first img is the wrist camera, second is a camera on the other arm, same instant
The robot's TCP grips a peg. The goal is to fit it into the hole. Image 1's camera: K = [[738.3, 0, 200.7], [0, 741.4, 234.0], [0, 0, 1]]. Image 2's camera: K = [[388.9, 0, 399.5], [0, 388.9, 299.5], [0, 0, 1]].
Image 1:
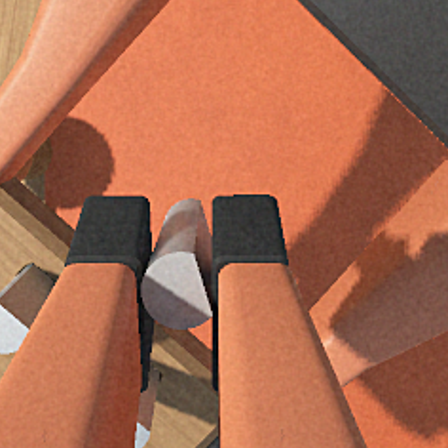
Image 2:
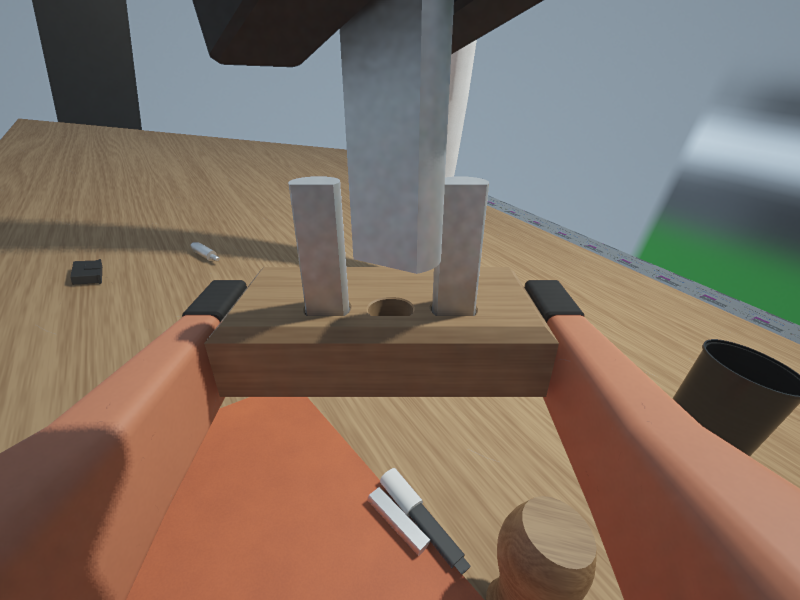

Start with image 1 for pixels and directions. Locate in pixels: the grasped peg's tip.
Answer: (191, 226)

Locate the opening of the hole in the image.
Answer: (88, 329)

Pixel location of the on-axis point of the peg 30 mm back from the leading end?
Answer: (184, 274)

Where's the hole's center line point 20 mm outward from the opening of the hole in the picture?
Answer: (71, 365)

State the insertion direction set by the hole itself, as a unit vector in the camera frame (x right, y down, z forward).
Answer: [0.01, -0.19, 0.98]

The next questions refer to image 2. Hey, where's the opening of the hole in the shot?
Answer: (390, 308)

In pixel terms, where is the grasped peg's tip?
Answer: (397, 257)

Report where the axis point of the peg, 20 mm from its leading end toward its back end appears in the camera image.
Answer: (395, 25)

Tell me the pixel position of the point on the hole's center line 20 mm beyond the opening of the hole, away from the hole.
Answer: (389, 215)

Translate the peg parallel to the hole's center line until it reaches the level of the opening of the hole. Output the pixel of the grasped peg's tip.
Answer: (397, 431)

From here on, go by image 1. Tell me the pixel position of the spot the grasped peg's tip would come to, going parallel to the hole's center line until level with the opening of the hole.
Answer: (194, 202)

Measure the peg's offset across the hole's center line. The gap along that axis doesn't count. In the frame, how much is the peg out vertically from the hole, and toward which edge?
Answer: 25.9 mm, toward the top edge

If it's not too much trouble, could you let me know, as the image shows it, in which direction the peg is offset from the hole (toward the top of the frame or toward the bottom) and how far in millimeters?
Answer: Toward the top of the frame, 25.9 mm

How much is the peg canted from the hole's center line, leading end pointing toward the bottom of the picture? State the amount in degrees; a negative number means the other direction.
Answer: -1

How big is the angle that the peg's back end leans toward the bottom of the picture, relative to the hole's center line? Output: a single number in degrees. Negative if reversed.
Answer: +1

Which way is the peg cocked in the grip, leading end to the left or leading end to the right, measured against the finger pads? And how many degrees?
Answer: Right, 1 degree

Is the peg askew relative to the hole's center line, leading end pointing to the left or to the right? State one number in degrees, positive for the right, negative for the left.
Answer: +1

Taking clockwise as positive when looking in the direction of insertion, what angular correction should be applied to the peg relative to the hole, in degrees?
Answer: -31°

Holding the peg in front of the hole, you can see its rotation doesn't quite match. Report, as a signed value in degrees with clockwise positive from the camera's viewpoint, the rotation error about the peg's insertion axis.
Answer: +31 degrees

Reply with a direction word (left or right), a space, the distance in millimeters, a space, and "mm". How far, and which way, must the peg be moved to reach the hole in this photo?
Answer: left 21.5 mm

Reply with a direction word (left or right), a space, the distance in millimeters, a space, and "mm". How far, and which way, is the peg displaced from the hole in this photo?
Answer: right 21.5 mm

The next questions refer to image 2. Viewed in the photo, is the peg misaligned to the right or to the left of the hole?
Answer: Right

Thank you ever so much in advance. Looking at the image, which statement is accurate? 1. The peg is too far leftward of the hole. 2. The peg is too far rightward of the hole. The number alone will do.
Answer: 2

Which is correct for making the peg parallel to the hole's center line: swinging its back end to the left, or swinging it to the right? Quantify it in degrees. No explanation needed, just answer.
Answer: 0 degrees
